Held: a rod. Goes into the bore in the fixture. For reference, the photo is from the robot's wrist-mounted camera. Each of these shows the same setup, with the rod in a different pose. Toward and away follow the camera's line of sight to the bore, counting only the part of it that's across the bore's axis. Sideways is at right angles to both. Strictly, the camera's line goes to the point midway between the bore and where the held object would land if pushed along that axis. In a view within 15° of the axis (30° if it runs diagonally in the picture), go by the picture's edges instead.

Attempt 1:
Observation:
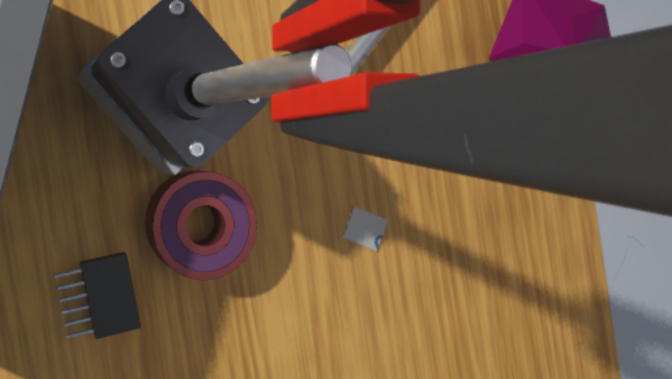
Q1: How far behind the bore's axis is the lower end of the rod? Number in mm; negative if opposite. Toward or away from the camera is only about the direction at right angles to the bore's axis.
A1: 0

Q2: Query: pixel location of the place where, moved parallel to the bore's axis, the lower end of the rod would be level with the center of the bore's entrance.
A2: (201, 90)

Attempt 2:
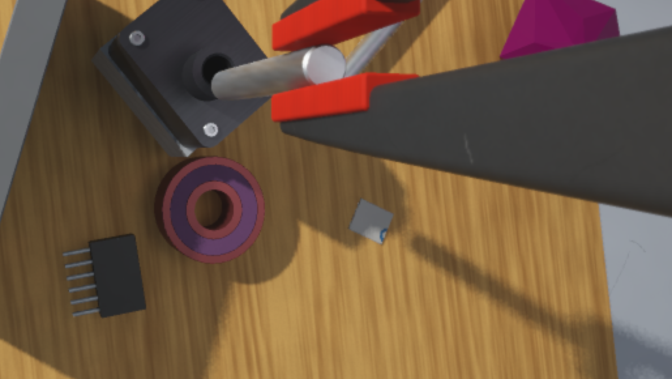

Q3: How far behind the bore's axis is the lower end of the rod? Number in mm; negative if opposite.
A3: -2

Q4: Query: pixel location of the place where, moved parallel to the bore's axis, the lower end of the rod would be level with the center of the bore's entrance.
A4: (218, 88)

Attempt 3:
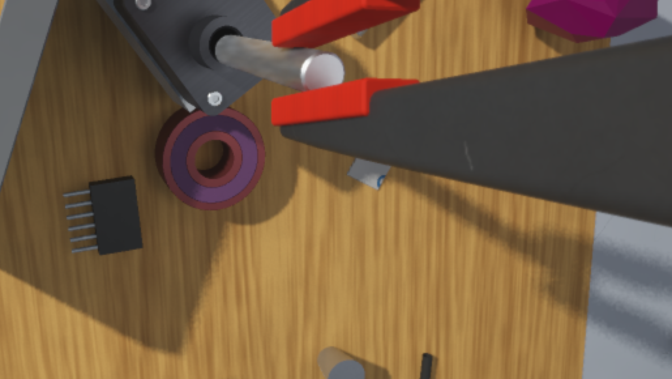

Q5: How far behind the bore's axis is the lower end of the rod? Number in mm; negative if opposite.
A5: 1

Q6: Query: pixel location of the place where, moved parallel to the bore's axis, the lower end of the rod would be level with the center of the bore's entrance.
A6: (229, 50)

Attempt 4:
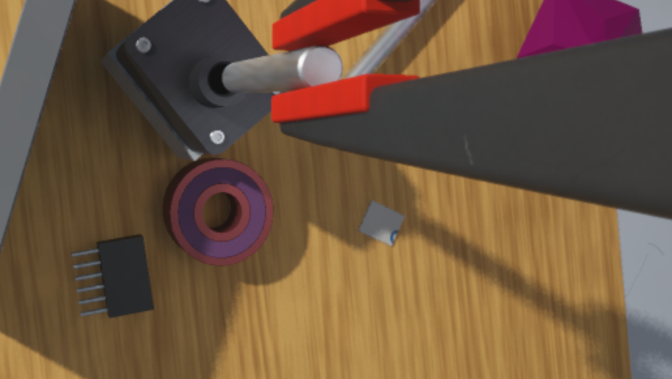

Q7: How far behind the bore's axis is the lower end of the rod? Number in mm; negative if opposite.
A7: 2

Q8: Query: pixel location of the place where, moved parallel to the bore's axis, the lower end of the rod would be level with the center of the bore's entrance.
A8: (230, 79)

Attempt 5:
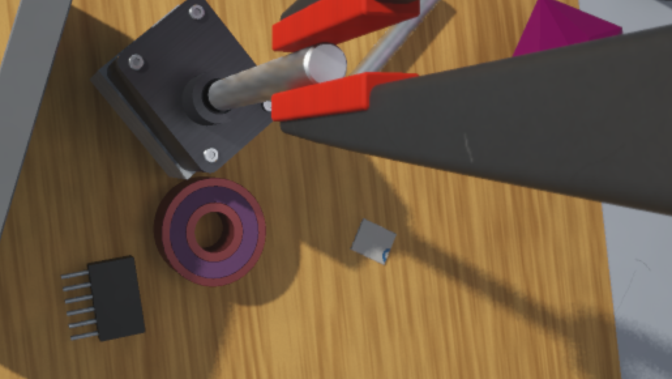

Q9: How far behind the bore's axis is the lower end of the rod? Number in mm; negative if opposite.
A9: 0

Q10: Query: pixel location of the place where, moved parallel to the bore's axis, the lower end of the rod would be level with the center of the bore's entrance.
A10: (219, 96)

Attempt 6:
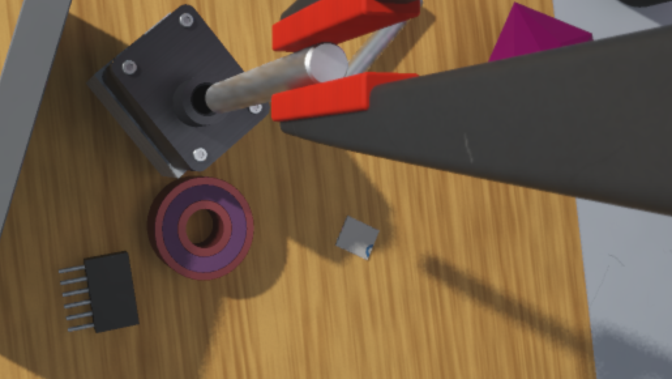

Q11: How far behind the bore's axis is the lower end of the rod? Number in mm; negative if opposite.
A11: -1

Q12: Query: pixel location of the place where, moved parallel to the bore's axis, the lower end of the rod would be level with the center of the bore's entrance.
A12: (203, 102)

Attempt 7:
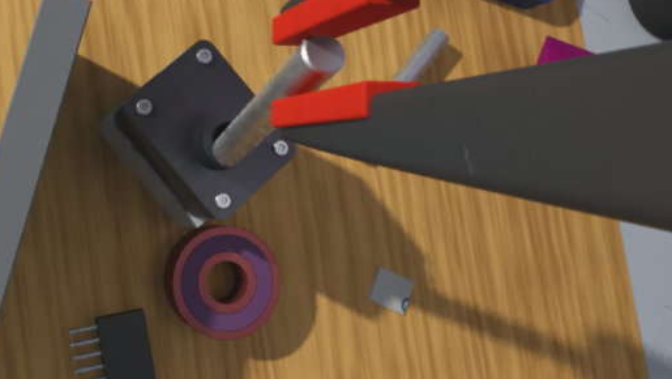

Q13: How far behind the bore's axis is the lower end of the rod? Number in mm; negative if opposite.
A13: -2

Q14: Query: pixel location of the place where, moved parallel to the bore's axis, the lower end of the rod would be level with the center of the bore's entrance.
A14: (226, 151)

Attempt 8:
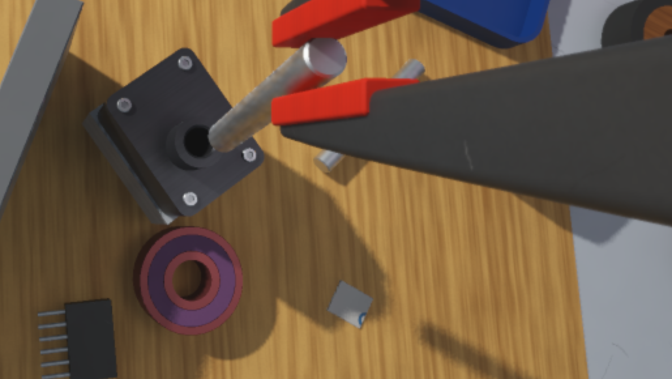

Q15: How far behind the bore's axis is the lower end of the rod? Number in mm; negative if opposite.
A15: 2

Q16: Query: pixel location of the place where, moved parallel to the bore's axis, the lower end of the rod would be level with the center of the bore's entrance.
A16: (208, 143)
